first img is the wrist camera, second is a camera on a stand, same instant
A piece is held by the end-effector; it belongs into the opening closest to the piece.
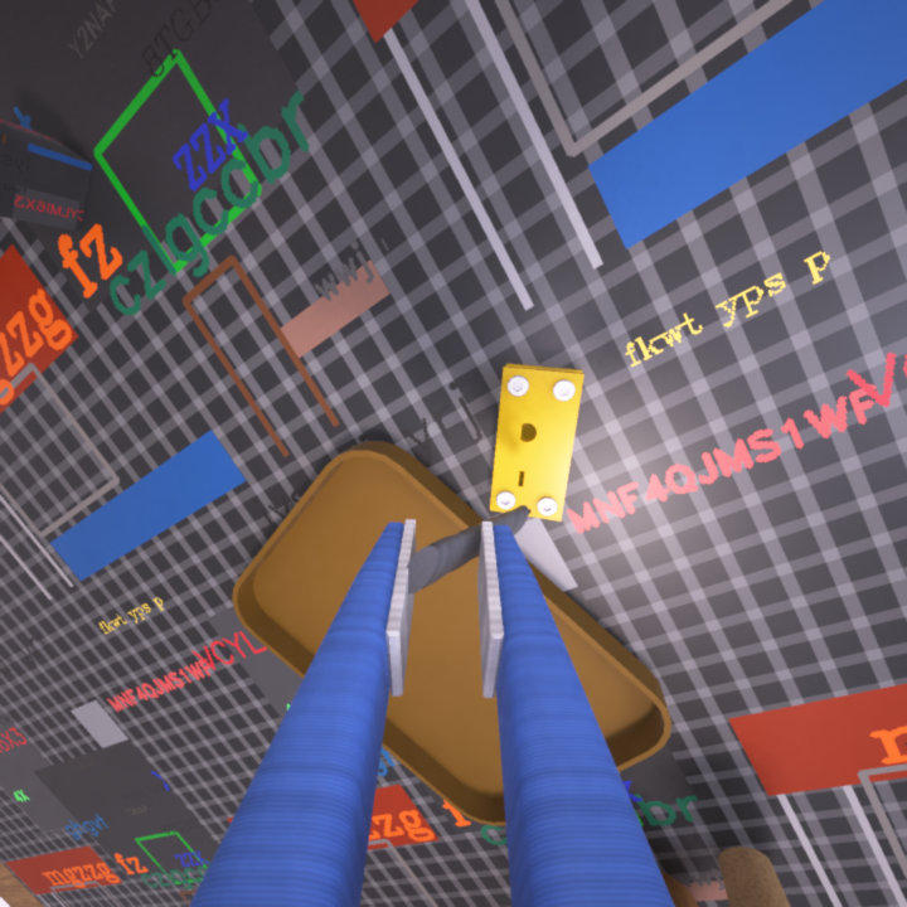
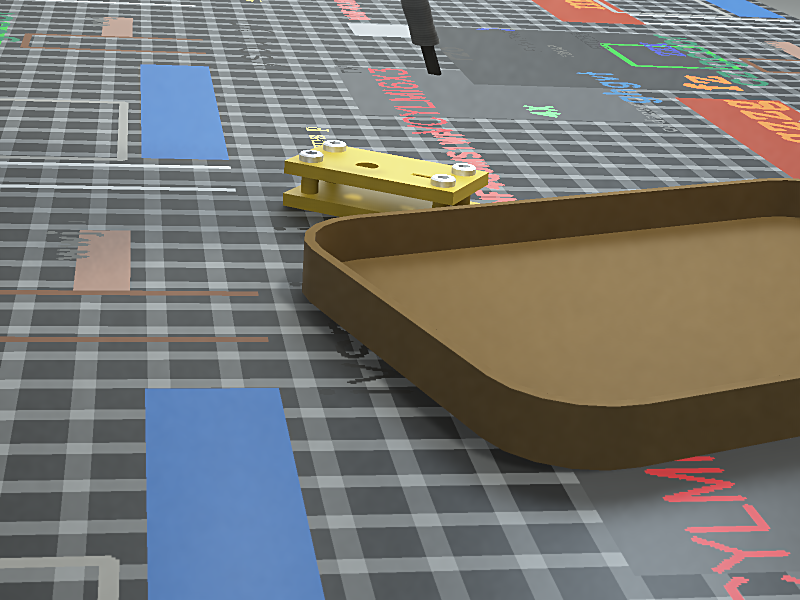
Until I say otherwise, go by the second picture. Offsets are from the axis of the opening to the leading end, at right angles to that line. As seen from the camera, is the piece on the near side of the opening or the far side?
far
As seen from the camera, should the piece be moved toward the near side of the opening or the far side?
near
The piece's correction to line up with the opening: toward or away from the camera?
Toward
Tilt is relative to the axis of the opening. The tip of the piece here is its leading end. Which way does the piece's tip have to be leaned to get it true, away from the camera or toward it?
Toward
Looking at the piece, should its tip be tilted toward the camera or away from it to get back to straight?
toward
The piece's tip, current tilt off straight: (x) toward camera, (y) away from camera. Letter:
y
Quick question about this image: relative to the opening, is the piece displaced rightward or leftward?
It's displaced rightward.
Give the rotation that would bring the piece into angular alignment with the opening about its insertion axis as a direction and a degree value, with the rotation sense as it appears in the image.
anticlockwise 27 deg
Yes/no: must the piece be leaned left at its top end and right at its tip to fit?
no
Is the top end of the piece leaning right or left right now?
Left
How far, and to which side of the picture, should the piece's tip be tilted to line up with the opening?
19° to the left
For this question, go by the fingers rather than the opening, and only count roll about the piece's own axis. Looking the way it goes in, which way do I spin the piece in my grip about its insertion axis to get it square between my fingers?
Counterclockwise
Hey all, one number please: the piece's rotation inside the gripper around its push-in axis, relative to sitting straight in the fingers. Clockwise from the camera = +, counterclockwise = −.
35°
